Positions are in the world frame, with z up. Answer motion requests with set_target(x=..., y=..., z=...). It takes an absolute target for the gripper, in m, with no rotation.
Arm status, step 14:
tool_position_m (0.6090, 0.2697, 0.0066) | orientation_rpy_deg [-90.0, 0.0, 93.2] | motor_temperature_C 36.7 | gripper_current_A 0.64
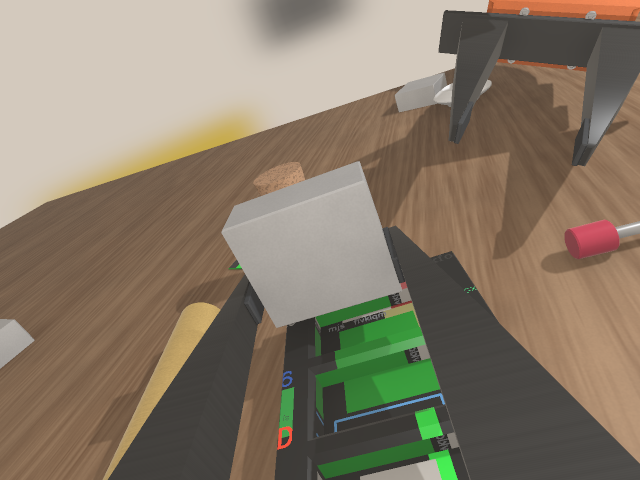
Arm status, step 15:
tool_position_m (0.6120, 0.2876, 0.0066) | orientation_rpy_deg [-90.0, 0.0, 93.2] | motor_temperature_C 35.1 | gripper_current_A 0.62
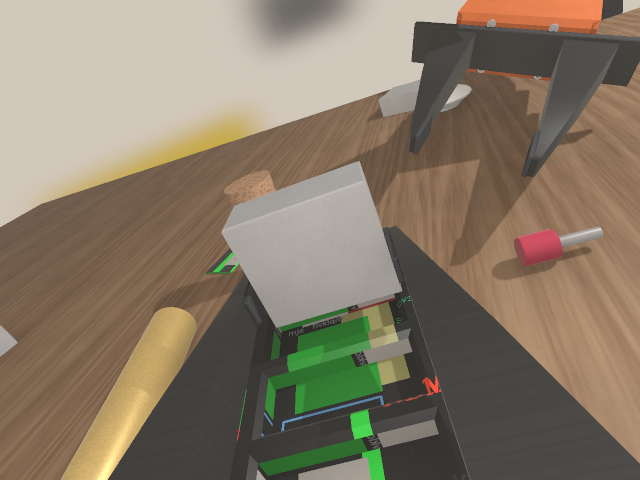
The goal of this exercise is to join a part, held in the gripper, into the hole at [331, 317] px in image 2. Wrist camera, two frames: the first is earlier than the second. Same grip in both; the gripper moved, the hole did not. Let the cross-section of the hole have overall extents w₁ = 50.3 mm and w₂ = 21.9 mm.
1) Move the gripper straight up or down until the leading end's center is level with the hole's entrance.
set_target(x=0.6120, y=0.2876, z=0.0003)

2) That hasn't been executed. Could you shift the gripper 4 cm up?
set_target(x=0.6120, y=0.2876, z=0.0466)

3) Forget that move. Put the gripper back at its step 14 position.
set_target(x=0.6090, y=0.2697, z=0.0066)
